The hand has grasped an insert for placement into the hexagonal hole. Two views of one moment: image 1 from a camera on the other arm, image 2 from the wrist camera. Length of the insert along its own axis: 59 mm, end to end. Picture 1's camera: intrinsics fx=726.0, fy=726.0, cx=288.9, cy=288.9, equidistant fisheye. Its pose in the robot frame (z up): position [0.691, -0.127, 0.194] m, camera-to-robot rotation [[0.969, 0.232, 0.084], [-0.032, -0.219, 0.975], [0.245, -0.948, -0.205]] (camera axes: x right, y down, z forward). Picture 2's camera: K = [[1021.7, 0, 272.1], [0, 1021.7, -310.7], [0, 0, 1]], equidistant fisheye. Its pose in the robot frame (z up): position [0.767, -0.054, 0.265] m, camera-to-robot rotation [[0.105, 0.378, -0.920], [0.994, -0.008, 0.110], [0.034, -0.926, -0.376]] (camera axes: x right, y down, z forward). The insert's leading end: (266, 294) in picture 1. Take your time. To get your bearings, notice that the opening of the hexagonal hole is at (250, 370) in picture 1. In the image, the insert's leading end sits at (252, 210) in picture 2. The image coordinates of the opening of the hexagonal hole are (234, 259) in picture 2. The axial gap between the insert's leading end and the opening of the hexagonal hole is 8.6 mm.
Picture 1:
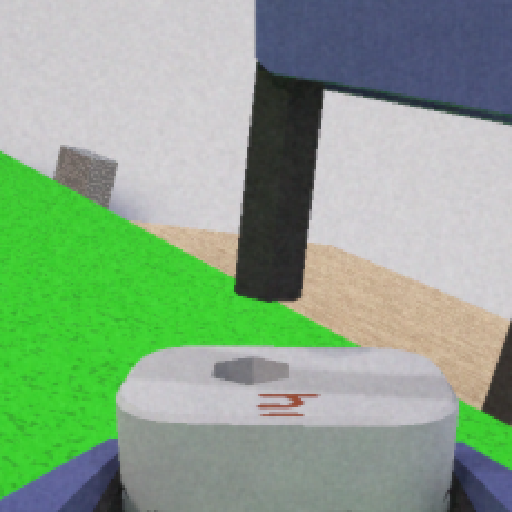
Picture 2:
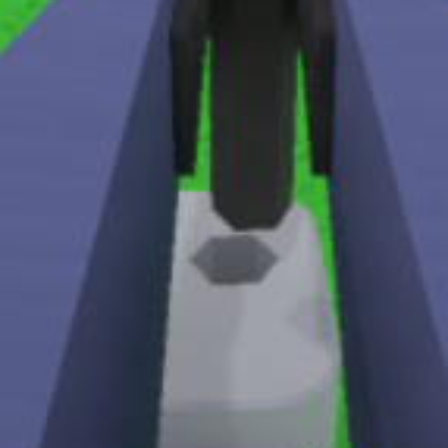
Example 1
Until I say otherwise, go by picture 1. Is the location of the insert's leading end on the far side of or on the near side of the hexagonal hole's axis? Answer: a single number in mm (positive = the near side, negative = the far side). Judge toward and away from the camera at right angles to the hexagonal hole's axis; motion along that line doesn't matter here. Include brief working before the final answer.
Picture 1: tip at (266, 294), hexagonal hole at (250, 370)
Picture 2: tip at (252, 210), hexagonal hole at (234, 259)
Let g be the gap along the axis, d the offset away from picture 1's camera, and s the offset to the right in picture 1
s ≈ 1.8 mm
In picture 1 it looks 8.7 mm out along the axis: 0.95 g + 0.33 d = 8.7
In picture 2 it looks 2.0 mm across the axis (right is positive): 1.0 d + 0.08 s = 2.0
Solving: g = 8.5 mm, d = 1.9 mm
Answer: -1.9
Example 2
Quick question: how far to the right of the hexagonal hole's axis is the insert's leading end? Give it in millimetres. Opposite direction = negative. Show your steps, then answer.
Tip at (266, 294), hexagonal hole at (250, 370)
Gap along the axis ≈ 8.6 mm
Pushed straight in, it lands at (266, 365)
Its miss has a component of 15.6 px right
Scale that way ≈ 8.5 px/mm
Offset = 15.6 / 8.5 = 1.8 mm
Answer: 1.8
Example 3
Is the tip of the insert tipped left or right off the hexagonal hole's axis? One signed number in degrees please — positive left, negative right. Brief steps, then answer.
Tip at (266, 294)
20 mm back along its center line: (284, 121)
If it were straight, that would be at (268, 120)
The difference has a component of 16.8 px right
At about 8.94 px/mm, that's 16.8 / 8.94 = 1.9 mm
Its back end leans asin(1.9 / 20) = 5° that way, so its tip points left
Answer: 5
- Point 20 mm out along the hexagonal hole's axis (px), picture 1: (251, 197)
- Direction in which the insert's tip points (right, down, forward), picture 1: [-0.11, 0.97, 0.22]
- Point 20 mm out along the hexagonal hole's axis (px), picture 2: (232, 117)
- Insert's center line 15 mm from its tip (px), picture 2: (253, 104)
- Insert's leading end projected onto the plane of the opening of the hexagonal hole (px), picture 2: (252, 268)
